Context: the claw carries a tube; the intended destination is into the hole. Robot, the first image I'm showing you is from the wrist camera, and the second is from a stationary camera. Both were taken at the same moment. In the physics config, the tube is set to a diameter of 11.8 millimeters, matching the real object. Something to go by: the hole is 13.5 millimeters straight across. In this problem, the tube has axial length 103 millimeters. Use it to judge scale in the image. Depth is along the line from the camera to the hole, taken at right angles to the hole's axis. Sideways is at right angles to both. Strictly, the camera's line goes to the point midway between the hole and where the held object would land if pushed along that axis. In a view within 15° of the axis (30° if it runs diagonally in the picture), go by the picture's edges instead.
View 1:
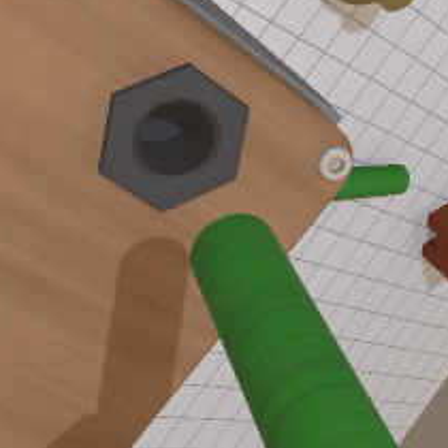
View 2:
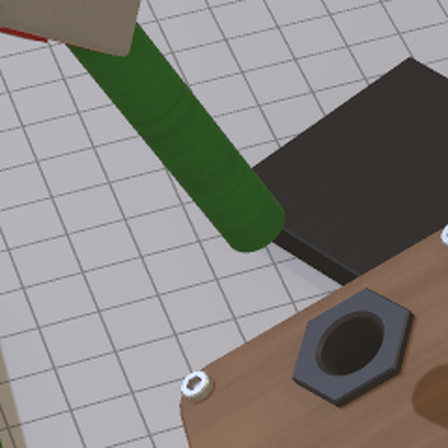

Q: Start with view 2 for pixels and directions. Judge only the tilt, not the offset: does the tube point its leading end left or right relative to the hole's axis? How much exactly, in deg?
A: Left, 2°
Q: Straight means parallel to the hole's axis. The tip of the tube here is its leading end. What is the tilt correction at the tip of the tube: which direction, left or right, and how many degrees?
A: Right, 2°
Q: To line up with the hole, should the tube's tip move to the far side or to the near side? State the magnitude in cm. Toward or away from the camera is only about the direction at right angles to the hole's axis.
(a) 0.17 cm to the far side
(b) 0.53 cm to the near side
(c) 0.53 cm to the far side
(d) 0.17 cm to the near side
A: a
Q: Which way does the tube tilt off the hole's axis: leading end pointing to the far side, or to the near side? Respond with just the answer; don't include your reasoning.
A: Far side
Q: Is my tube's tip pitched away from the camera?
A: Yes.
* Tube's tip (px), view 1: x=233, y=252
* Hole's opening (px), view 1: x=177, y=140
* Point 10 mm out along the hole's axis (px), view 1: x=188, y=161
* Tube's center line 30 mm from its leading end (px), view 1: x=296, y=378
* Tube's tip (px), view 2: x=255, y=226
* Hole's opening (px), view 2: x=350, y=343
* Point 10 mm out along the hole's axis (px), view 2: x=325, y=315
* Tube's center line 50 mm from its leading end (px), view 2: x=124, y=62
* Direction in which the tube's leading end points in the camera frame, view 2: [0.32, 0.61, 0.73]
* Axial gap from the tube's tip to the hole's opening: 4.02 cm
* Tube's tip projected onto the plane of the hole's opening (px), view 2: x=358, y=344
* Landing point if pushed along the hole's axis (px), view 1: x=178, y=151
